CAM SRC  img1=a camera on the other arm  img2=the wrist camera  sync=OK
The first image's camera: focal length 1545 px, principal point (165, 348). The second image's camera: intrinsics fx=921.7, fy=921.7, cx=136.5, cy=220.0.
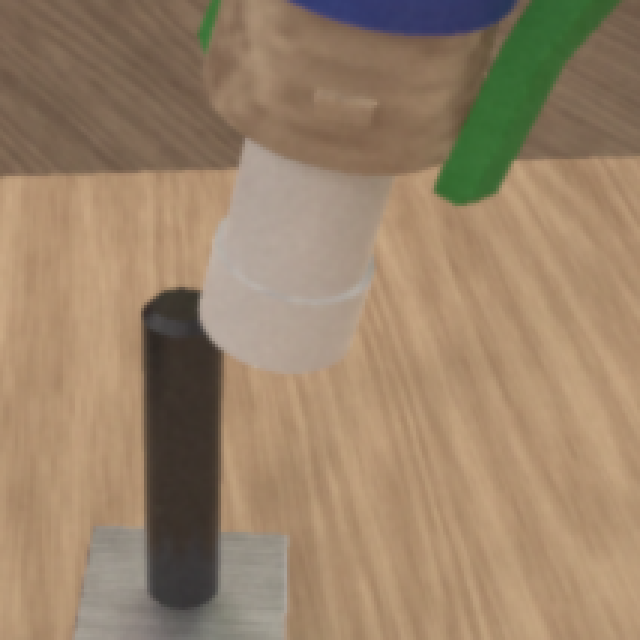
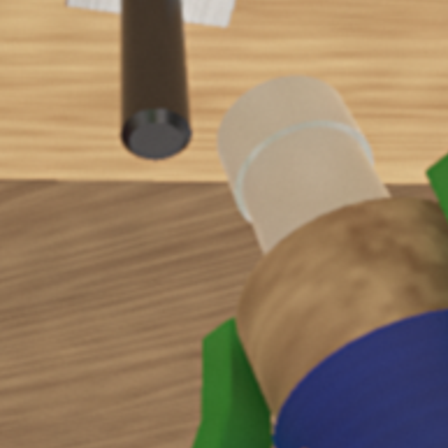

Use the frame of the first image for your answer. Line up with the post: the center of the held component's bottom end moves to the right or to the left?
Left

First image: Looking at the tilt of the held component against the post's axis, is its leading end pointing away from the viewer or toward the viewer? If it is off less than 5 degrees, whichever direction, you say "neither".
Away

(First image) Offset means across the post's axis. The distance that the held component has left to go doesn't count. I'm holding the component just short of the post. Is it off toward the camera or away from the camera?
It's off toward the camera.

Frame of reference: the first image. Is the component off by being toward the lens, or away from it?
Toward the lens, 17 mm.

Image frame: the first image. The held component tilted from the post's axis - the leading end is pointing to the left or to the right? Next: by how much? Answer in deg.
9.7 degrees left

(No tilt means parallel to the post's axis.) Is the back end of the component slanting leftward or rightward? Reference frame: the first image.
It slants rightward.
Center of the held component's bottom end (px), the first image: (276, 321)
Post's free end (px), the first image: (182, 304)
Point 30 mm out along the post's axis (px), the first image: (182, 106)
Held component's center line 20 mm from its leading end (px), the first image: (310, 195)
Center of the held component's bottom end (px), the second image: (281, 131)
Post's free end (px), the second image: (156, 142)
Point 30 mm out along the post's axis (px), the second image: (161, 293)
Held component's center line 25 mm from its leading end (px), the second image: (335, 244)
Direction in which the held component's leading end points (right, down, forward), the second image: [-0.16, -0.65, 0.74]
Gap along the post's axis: 8 mm
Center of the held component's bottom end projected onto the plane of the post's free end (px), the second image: (275, 94)
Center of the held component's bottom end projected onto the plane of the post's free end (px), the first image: (274, 374)

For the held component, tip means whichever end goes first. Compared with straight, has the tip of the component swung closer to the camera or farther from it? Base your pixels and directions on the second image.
farther

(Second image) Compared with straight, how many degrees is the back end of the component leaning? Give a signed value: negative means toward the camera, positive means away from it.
-7.4°
